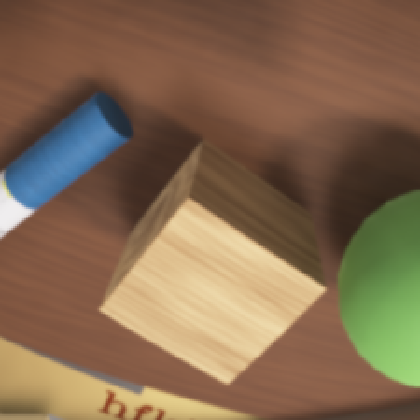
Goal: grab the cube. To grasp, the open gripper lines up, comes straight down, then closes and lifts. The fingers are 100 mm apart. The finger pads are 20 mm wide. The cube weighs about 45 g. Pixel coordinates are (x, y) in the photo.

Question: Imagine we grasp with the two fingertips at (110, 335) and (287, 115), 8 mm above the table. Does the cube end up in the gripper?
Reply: Yes.
